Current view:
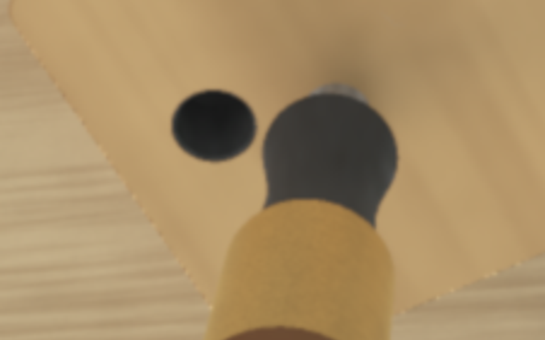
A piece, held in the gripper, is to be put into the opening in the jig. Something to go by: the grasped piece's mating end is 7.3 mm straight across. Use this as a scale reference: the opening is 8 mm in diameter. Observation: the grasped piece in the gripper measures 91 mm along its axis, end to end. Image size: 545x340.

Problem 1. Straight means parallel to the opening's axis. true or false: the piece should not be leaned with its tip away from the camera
true
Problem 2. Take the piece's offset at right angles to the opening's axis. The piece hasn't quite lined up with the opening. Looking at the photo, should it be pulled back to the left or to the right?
It should be pulled back to the left.
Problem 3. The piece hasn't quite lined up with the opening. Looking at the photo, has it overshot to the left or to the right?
It has overshot to the right.
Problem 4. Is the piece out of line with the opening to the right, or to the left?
right
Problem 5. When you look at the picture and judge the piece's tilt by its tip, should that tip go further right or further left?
The tip should go further left.
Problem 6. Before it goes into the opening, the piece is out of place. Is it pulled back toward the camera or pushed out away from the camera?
Pulled back
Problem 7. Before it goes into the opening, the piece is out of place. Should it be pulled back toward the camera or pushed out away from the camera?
Pushed out
